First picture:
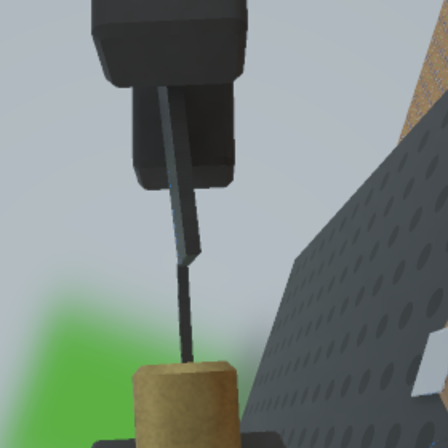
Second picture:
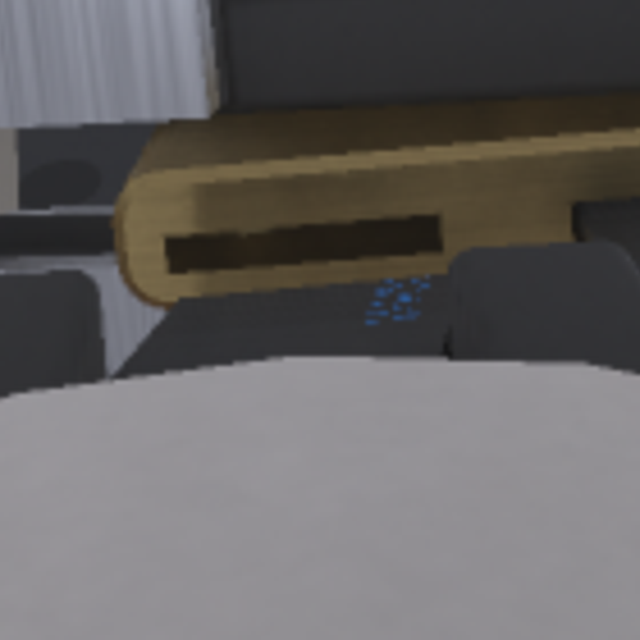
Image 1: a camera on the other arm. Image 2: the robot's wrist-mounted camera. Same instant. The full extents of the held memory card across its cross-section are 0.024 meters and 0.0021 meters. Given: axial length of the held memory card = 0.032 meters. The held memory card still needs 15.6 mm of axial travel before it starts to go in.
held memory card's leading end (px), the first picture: [188, 260]
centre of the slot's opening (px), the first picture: [190, 363]
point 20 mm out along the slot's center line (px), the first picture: [183, 229]
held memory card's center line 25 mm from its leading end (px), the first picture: [169, 90]
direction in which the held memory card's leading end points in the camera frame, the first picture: [0.12, 0.99, 0.09]
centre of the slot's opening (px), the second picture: [302, 244]
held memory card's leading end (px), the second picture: [320, 297]
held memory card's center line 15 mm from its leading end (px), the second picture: [295, 342]
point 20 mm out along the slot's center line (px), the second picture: [294, 307]
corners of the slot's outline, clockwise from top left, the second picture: [163, 236], [440, 213], [443, 252], [167, 274]
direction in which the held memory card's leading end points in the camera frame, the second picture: [0.21, -0.12, 0.97]
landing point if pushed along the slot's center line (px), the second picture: [323, 249]
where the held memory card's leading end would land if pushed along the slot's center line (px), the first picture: [194, 363]

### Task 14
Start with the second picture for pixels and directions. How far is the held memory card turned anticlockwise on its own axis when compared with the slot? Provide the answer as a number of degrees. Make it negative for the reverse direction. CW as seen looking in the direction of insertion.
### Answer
2

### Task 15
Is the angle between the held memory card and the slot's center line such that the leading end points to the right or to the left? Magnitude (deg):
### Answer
right, 6°

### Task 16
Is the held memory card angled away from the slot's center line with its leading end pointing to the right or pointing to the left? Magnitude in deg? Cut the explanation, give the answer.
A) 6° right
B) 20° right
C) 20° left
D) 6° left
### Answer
A

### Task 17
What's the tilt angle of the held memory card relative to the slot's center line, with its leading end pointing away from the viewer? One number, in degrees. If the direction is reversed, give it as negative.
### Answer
2

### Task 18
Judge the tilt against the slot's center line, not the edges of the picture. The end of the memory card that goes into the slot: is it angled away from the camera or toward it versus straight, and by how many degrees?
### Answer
Away from the camera, 2°

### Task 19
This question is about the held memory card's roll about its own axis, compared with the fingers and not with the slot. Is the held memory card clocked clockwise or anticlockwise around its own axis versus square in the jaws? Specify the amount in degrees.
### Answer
anticlockwise, 4°
